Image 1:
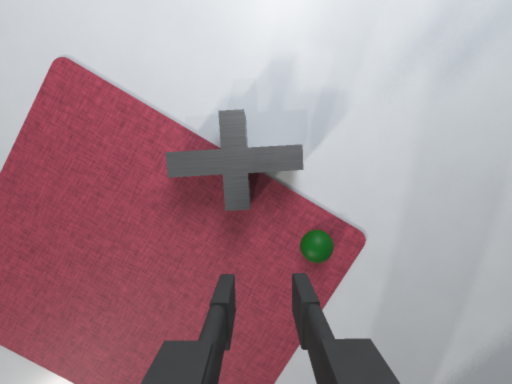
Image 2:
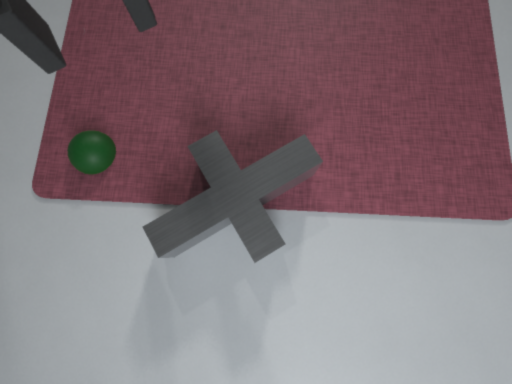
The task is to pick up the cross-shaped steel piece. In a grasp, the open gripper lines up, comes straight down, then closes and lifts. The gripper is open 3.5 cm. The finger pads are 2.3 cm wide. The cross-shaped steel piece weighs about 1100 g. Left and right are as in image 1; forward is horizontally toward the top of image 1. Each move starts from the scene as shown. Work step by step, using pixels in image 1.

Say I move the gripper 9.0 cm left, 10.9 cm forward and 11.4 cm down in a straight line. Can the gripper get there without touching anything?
Path of the gripper's tip: [263, 293] to [177, 139]
Height above the table: 10.2 cm to -1.2 cm
After 10.9 cm, a finger hits the cross-shaped steel piece at [179, 168].
Answer: No.

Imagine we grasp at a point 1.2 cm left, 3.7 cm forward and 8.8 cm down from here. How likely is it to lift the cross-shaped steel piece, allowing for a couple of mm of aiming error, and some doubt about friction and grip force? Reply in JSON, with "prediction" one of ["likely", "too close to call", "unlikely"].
Open fingertips: [232, 210] and [267, 209]
Their height above the table: 1.4 cm
Way in: a finger hits the cross-shaped steel piece at [227, 200].
Answer: {"prediction": "unlikely"}
